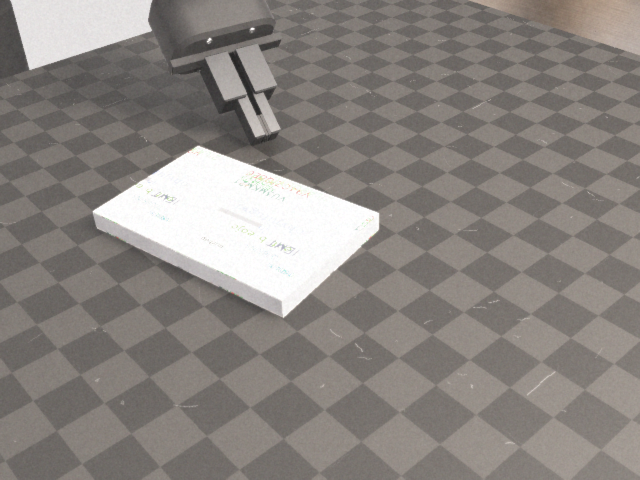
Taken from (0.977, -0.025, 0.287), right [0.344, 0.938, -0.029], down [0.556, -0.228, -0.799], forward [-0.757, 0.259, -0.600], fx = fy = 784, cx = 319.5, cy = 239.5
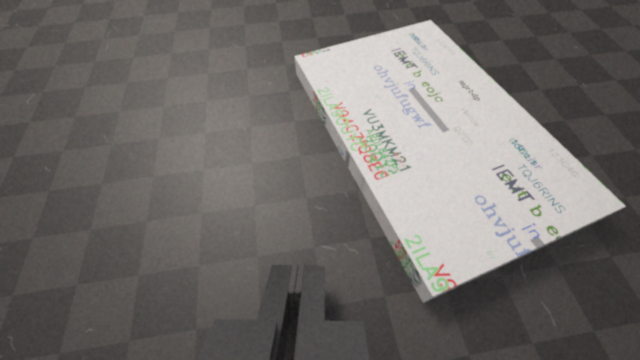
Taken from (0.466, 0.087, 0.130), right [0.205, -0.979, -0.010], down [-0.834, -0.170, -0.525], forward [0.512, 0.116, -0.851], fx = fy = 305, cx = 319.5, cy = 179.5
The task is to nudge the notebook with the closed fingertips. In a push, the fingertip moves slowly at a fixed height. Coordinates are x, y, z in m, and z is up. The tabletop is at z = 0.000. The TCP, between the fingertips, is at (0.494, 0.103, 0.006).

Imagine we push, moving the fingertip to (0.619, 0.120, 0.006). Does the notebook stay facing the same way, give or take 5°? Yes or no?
No

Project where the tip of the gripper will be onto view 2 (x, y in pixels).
(320, 69)

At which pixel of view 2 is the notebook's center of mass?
(427, 126)

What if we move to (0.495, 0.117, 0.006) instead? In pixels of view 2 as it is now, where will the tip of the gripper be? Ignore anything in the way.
(265, 267)

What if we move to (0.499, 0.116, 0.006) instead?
(271, 258)

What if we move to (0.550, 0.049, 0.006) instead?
(437, 183)
